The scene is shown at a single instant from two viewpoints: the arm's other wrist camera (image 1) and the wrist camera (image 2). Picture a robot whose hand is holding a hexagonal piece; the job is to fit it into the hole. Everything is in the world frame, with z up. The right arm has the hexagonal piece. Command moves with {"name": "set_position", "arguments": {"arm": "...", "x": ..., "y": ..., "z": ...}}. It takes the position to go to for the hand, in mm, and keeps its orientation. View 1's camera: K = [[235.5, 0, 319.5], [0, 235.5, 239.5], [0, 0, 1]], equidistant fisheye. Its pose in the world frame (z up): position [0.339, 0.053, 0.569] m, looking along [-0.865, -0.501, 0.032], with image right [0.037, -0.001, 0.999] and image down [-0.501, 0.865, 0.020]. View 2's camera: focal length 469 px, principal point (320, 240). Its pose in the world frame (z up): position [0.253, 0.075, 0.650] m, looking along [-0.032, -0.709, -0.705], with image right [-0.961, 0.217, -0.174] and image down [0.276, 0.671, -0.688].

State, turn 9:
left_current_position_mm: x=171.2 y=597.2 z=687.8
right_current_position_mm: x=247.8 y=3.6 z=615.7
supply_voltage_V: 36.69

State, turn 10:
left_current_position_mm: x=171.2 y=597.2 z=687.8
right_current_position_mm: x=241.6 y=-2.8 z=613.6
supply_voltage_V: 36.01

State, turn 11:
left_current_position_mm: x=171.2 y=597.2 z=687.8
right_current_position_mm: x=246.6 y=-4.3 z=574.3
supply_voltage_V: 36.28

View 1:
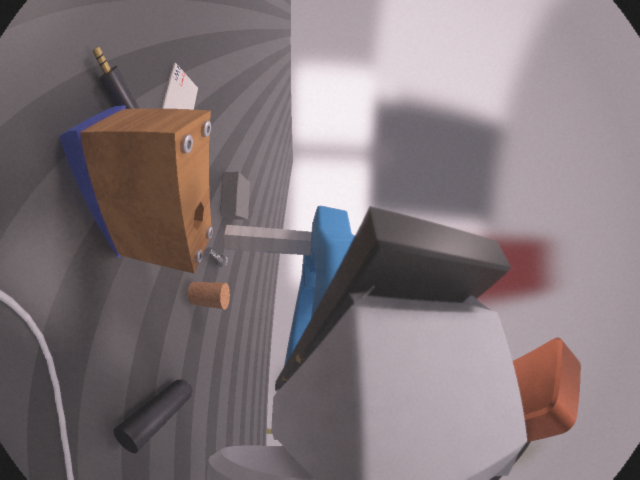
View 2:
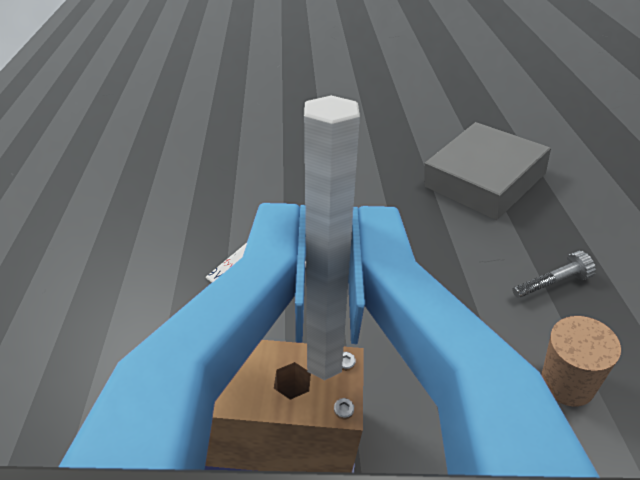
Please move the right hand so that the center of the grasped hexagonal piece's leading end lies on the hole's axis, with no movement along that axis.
{"name": "set_position", "arguments": {"arm": "right", "x": 255.2, "y": -6.9, "z": 576.2}}

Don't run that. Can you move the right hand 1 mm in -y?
{"name": "set_position", "arguments": {"arm": "right", "x": 246.6, "y": -5.3, "z": 574.3}}
